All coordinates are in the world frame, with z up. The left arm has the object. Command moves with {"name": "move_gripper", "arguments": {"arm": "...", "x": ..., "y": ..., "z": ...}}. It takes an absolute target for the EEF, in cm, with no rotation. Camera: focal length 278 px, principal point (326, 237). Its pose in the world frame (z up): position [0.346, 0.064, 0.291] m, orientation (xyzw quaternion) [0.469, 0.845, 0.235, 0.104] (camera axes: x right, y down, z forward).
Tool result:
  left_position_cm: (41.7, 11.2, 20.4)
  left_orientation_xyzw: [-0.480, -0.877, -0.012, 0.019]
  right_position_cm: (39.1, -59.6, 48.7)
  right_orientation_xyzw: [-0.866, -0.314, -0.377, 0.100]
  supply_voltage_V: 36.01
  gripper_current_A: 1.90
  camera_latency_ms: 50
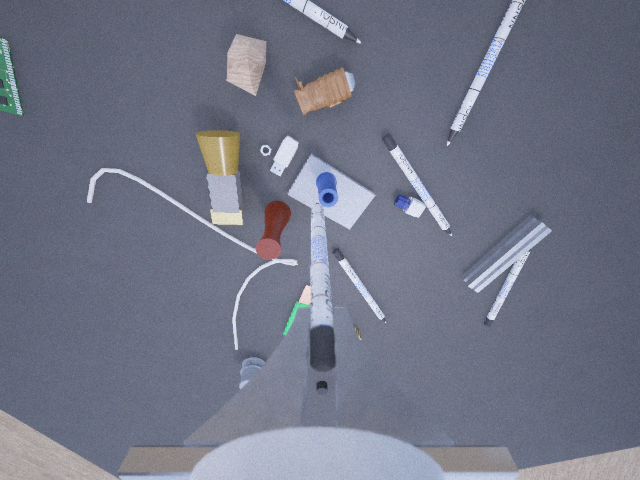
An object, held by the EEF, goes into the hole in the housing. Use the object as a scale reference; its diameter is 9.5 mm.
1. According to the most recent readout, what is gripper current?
1.90 A

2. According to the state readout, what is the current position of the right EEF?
(39.1, -59.6, 48.7)

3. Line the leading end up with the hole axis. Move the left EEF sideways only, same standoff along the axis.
{"name": "move_gripper", "arguments": {"arm": "left", "x": 41.8, "y": 12.5, "z": 20.4}}
